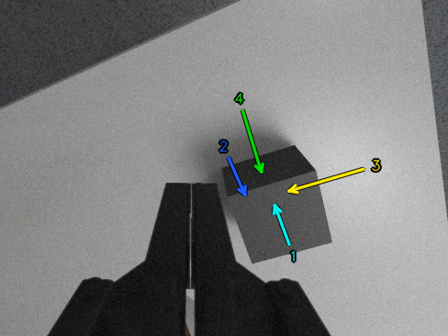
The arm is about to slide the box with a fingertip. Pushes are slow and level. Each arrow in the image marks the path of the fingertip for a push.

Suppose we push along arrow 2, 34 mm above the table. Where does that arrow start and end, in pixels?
From [228, 158] to [244, 194]

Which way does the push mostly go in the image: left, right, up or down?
down

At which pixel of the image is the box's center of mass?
[273, 203]

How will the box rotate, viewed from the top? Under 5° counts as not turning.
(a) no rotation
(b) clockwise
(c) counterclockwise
c
